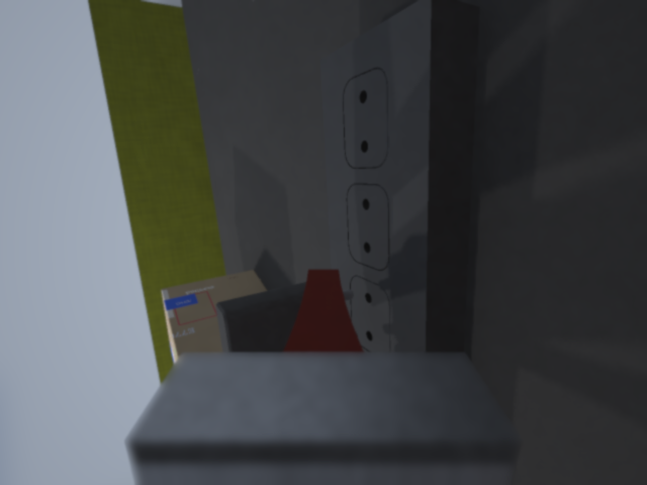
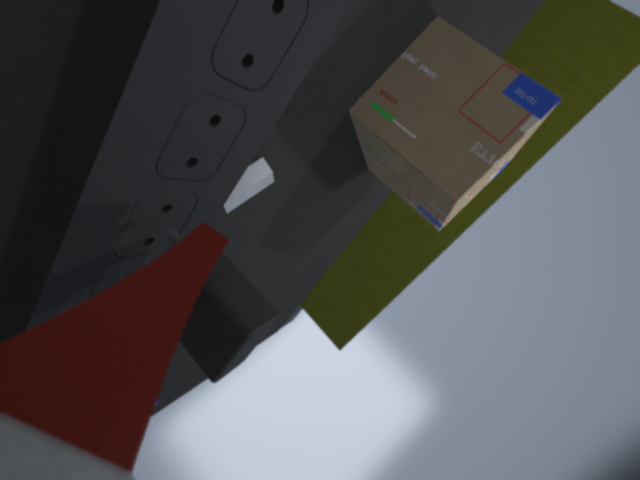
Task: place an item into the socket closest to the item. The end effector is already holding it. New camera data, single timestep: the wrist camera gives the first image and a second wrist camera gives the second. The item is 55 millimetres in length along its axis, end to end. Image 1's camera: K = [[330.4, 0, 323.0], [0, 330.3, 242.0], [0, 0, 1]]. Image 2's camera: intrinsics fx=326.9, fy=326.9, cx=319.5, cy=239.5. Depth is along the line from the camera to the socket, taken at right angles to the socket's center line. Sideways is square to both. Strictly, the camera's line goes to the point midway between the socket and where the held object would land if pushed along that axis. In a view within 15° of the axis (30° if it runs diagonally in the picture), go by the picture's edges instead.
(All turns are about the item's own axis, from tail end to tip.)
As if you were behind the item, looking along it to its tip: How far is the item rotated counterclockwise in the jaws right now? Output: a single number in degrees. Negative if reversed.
12
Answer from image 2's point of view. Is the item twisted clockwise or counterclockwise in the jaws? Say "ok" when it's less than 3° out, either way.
Counterclockwise
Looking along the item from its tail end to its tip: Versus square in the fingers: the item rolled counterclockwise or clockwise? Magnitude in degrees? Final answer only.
Counterclockwise, 12°
